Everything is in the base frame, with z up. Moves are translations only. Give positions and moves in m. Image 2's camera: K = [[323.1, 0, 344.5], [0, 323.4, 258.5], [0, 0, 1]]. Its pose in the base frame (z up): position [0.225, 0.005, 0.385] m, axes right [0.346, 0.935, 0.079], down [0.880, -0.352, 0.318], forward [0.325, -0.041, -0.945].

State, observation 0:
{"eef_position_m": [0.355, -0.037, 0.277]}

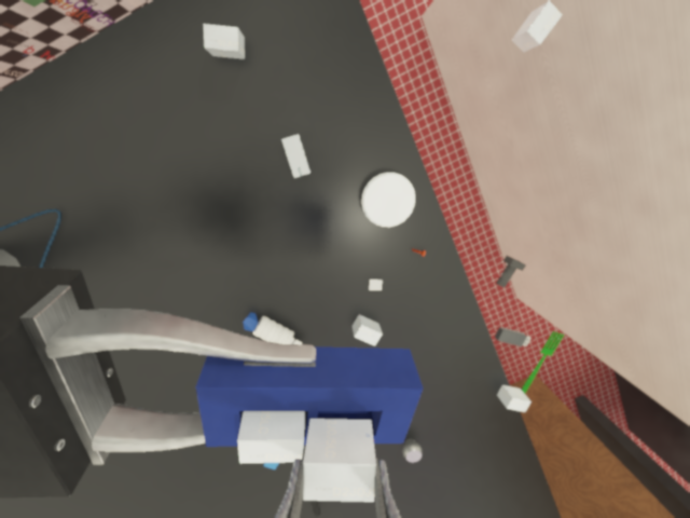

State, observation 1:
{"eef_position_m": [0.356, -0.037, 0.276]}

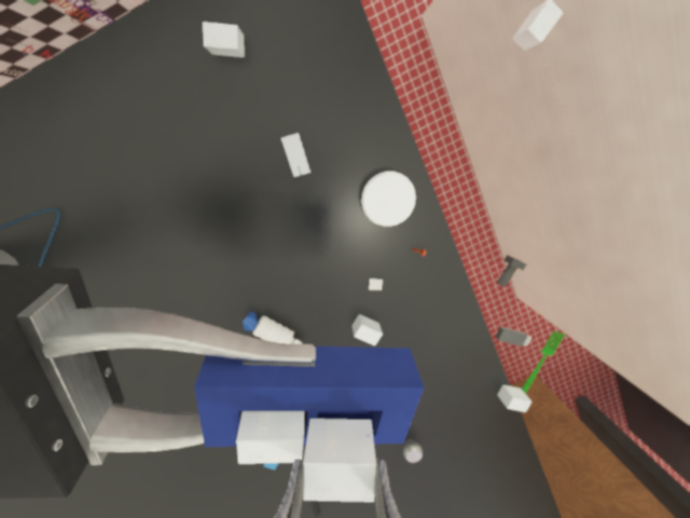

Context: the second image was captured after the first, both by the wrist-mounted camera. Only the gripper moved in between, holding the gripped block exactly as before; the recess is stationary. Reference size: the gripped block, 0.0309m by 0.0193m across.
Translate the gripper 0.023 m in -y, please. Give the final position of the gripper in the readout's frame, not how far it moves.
[0.356, -0.060, 0.276]
